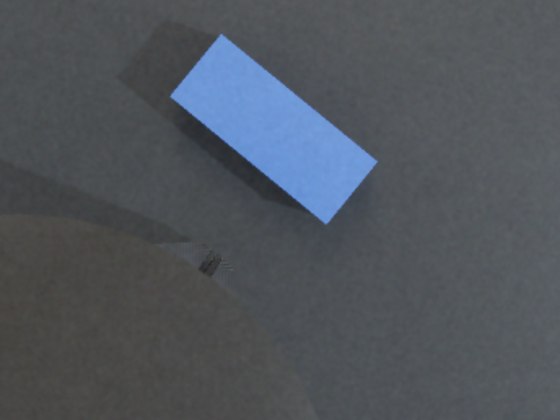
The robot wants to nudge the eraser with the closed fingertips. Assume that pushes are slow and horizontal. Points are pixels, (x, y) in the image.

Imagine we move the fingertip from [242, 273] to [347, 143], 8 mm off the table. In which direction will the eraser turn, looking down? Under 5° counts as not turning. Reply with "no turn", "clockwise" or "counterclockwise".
counterclockwise
